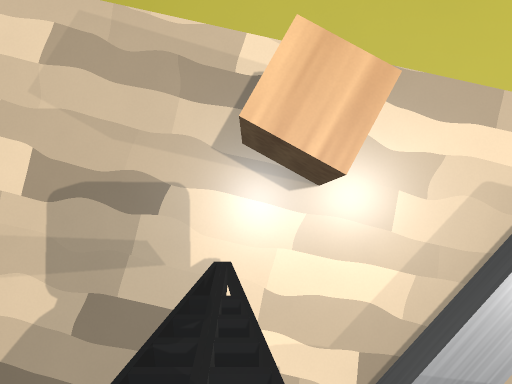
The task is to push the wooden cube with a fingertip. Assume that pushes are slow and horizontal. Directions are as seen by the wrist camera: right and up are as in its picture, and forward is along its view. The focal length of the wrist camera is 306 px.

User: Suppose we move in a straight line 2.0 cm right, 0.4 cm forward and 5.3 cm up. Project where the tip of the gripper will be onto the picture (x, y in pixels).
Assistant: (277, 127)

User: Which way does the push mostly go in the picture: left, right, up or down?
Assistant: up

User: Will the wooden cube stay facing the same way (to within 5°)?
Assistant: No.

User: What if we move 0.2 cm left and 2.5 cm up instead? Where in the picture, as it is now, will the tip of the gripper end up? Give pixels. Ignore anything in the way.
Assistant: (218, 203)

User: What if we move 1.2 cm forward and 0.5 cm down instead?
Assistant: (225, 275)
